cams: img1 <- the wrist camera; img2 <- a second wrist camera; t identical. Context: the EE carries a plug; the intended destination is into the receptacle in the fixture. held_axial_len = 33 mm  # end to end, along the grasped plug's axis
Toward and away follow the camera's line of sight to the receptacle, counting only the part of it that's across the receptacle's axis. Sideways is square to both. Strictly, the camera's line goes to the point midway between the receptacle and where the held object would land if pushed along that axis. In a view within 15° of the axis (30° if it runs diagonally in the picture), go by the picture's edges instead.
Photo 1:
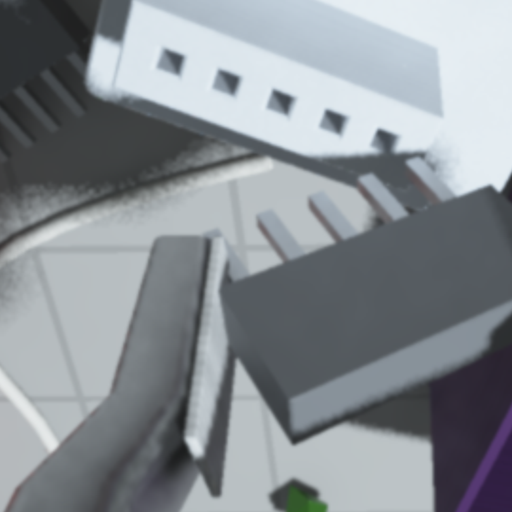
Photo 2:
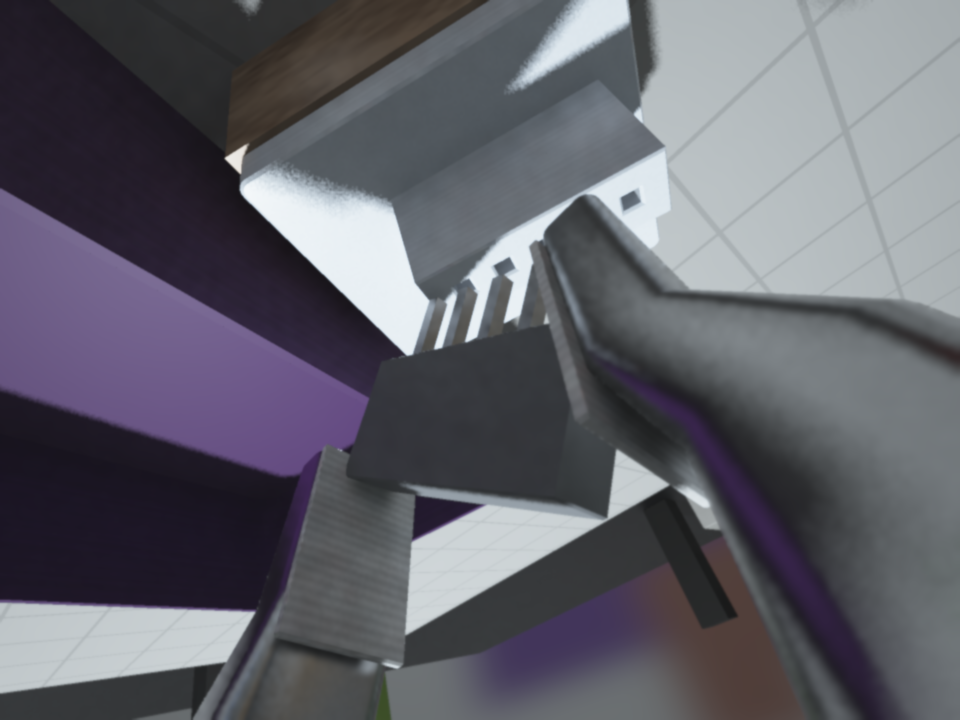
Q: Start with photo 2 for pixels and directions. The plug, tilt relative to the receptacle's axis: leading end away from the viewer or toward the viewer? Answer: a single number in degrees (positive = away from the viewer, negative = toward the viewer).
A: -3
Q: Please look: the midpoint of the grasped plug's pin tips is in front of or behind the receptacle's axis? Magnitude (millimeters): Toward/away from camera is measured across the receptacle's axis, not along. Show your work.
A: Photo 2: leading end at (503, 280), receptacle at (546, 246)
Photo 1: leading end at (315, 199), receptacle at (279, 104)
Let g be the gap along the axis, d the offset away from photo 2's camera, and s the offset to the right in photo 2
s ≈ -8.6 mm
In photo 2 it looks 0.8 mm out along the axis: 0.71 g + 0.71 d + 0.05 s = 0.8
In photo 1 it looks 11.6 mm out along the axis: 0.46 g - 0.89 d - 0.08 s = 11.6
Solving: g = 9.2 mm, d = -7.5 mm
Answer: 7.5 mm in front
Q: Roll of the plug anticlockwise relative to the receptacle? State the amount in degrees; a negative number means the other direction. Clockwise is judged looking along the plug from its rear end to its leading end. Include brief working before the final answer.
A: Across its leading end, its midline runs from (497, 276) to (508, 284)
Matched to the receptacle, that would run from (500, 275) to (505, 284)
So it's rolled about 23° anticlockwise
Answer: 23
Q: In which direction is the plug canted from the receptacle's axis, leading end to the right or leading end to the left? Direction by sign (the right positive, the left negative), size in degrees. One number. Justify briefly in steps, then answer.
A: Leading end at (503, 280)
30 mm back along its center line: (454, 473)
If it were straight, that would be at (580, 450)
The difference has a component of 129.8 px to the left
At about 7.96 px/mm, that's 129.8 / 7.96 = 16.3 mm
Its rear end leans asin(16.3 / 30) = 33° that way, so its leading end points to the right
Answer: 33
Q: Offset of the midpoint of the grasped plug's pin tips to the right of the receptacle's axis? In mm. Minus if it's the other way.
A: -8.6
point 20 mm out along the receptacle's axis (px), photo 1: (263, 176)
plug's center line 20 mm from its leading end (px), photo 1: (388, 289)
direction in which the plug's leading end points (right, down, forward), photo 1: [-0.52, -0.65, 0.56]
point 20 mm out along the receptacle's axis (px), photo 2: (594, 329)
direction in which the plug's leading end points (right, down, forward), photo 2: [0.23, -0.90, 0.37]
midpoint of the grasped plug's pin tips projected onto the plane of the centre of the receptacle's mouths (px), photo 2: (486, 242)
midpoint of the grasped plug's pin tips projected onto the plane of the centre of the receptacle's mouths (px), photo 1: (320, 166)
